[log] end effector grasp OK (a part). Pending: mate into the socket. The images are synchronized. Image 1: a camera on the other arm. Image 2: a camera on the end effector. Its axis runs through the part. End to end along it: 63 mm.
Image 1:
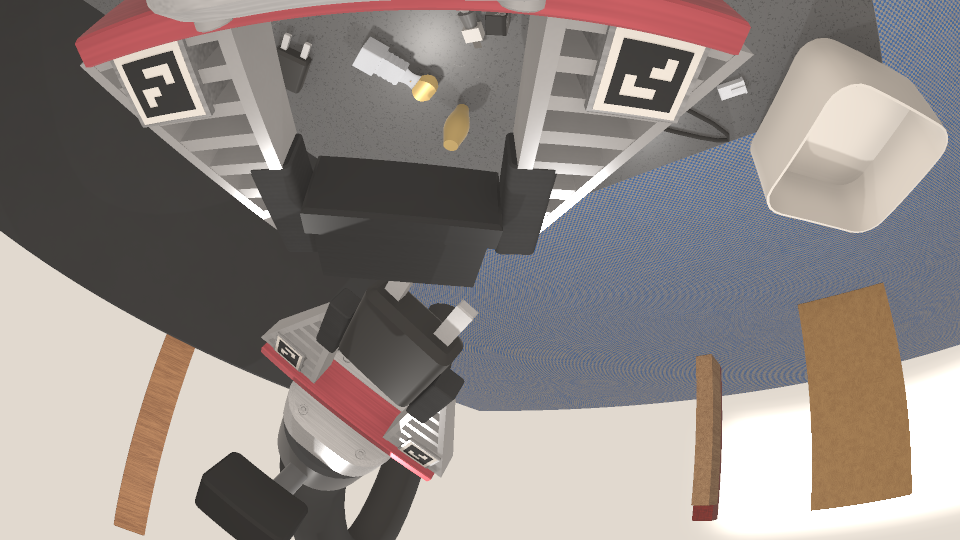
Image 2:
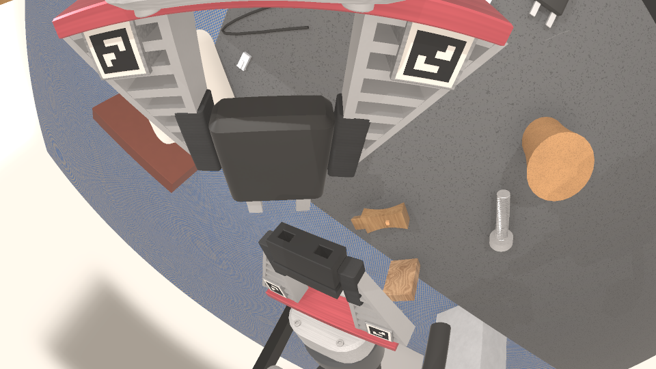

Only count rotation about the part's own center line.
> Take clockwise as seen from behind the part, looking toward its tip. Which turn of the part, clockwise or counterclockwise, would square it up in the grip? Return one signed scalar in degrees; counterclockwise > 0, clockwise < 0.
-6
